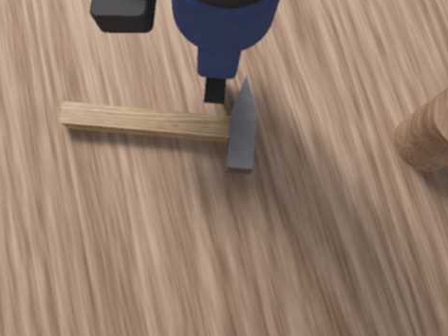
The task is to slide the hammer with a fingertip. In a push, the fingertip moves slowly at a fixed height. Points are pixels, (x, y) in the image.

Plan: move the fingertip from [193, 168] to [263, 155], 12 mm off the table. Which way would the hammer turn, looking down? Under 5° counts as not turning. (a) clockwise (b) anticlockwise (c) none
b
